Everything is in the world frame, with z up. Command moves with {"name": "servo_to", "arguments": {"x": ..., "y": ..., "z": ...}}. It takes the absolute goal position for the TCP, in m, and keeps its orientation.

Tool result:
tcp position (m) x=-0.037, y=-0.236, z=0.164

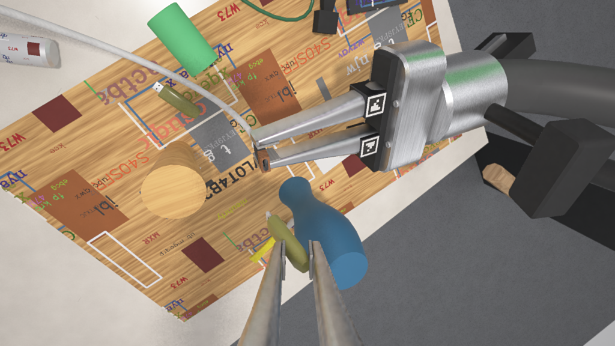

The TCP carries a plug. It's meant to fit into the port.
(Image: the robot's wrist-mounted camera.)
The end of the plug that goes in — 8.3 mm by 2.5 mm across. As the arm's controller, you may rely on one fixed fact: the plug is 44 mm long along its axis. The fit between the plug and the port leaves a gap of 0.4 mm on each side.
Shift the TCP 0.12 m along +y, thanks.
{"name": "servo_to", "arguments": {"x": -0.037, "y": -0.116, "z": 0.164}}
